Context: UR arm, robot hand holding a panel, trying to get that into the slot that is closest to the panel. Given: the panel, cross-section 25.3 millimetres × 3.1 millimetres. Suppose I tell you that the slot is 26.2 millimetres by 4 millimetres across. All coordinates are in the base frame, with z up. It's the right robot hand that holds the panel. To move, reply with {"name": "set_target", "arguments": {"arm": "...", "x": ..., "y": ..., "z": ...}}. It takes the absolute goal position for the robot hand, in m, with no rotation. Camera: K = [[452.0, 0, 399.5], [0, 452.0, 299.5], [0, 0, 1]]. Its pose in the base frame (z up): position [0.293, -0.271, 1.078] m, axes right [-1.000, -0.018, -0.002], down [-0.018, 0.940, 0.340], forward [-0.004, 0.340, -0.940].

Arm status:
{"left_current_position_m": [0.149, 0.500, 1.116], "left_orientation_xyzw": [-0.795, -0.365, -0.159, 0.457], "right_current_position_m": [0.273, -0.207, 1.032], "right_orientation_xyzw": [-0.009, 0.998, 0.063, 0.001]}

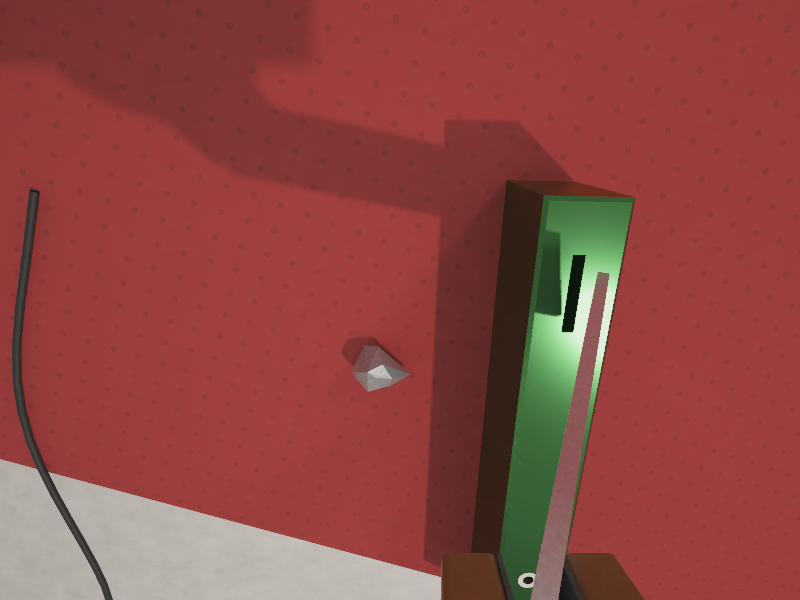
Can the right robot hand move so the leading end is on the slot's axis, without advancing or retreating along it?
{"name": "set_target", "arguments": {"arm": "right", "x": 0.274, "y": -0.207, "z": 1.032}}
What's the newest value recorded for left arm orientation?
[-0.795, -0.365, -0.159, 0.457]
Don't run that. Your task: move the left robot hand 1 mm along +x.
{"name": "set_target", "arguments": {"arm": "left", "x": 0.150, "y": 0.500, "z": 1.116}}
